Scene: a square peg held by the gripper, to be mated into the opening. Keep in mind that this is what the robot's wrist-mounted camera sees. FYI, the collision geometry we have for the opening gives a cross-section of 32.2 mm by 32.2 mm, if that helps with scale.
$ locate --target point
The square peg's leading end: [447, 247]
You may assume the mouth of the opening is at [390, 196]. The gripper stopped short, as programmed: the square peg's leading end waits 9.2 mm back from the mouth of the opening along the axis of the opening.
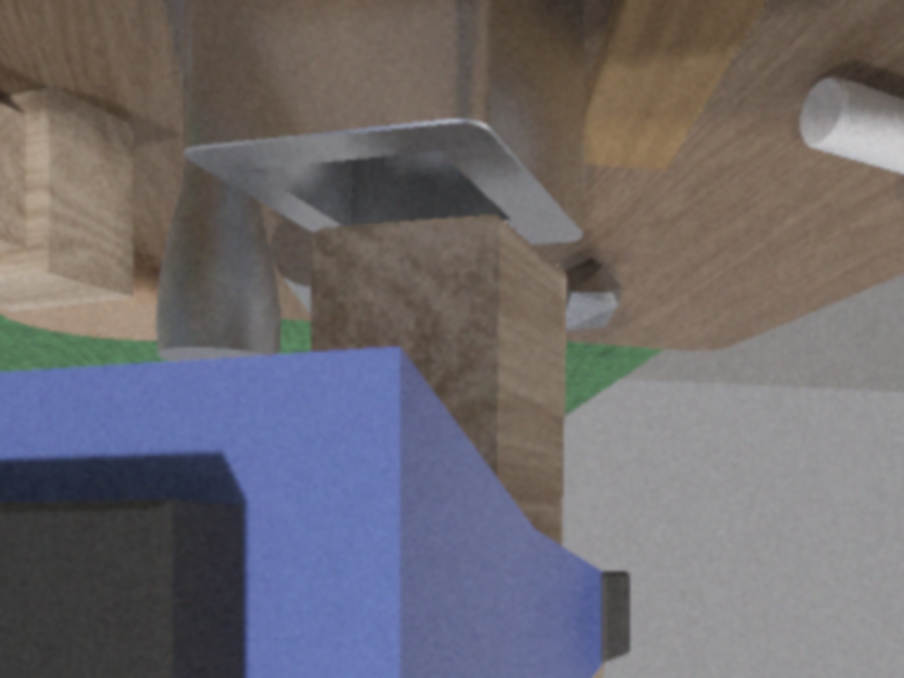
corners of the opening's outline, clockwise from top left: [251, 169], [439, 150], [512, 219], [351, 232]
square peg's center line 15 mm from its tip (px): [446, 337]
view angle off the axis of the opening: 71°
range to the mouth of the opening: 18.3 cm
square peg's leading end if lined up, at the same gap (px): [390, 250]
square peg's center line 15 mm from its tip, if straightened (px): [447, 337]
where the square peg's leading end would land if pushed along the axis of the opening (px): [447, 193]
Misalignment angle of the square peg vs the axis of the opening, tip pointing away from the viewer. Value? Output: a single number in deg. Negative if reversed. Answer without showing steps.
-1
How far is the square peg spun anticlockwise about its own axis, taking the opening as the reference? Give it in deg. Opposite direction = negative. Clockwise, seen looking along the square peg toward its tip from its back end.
1
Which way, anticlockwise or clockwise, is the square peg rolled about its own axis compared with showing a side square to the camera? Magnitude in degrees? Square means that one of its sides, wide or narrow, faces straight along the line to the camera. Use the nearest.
25° anticlockwise
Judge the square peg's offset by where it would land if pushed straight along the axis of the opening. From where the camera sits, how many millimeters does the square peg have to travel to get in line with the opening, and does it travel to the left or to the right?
9.5 mm, to the left
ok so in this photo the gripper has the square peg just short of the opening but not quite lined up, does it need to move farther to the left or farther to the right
farther to the left
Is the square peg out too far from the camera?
No
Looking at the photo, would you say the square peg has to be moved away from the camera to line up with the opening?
Yes
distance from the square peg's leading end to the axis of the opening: 10.1 mm
